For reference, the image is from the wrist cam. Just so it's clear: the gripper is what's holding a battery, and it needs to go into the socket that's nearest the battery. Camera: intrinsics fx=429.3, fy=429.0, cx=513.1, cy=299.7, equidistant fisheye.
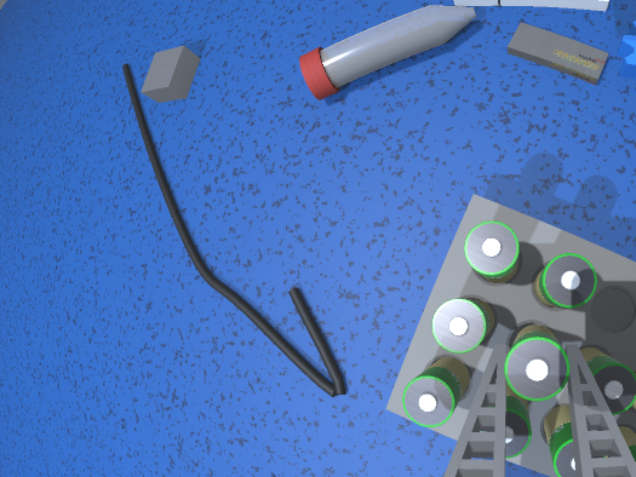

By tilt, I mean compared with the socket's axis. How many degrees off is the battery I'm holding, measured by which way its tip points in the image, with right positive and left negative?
3°
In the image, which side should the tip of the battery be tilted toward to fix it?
Left
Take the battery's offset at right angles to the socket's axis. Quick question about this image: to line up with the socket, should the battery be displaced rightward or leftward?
It should be displaced leftward.
